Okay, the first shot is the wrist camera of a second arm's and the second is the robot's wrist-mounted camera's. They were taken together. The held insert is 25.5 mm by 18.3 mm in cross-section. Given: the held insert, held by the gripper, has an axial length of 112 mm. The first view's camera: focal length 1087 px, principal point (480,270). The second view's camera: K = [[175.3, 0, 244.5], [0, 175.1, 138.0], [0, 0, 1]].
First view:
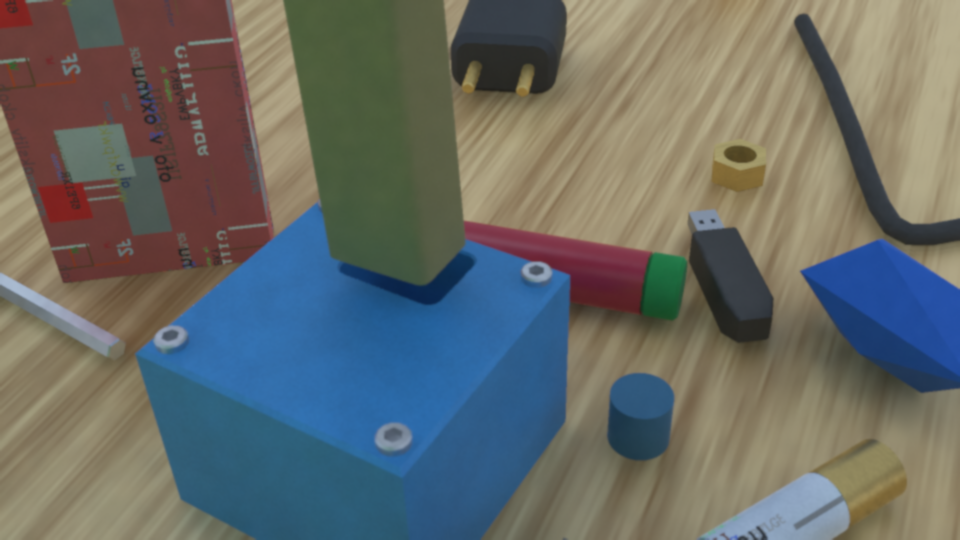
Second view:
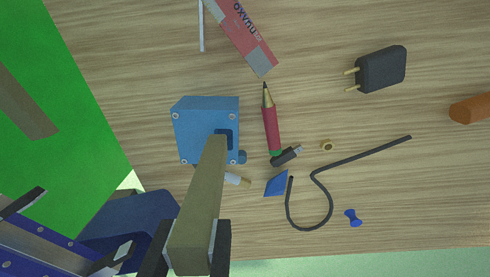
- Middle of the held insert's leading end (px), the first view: (398,251)
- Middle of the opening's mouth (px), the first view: (407,263)
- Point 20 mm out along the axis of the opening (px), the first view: (400,189)
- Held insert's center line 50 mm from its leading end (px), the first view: (369,37)
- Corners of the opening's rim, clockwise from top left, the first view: (334,269), (383,224), (479,257), (433,306)
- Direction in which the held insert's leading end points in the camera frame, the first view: [0.06, 0.80, 0.60]
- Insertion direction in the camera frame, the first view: [0.03, 0.78, 0.63]
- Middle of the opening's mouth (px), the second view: (223,140)
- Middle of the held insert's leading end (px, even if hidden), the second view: (218,144)
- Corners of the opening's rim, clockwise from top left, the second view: (213,129), (232,129), (232,150), (215,150)
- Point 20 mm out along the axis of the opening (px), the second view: (221,150)
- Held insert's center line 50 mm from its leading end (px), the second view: (210,176)
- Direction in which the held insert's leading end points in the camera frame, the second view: [-0.02, -0.46, 0.89]
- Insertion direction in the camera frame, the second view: [0.00, -0.50, 0.87]
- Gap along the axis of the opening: 7 mm
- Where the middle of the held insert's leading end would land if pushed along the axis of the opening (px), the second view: (219,141)
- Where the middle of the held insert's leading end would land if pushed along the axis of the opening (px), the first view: (400,277)
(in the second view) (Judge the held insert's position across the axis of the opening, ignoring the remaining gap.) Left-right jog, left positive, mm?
-4 mm
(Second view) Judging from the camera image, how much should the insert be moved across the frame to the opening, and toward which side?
4 mm toward the right
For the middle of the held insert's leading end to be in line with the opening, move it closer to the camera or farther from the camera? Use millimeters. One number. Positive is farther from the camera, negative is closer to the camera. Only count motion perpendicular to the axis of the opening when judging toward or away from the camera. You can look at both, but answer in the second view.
-3
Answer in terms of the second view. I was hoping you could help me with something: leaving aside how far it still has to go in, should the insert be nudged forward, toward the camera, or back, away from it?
forward
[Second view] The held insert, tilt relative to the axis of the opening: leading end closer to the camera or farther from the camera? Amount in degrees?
Farther, 3°
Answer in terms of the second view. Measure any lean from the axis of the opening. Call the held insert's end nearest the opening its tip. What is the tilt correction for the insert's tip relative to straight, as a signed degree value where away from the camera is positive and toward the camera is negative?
-3°
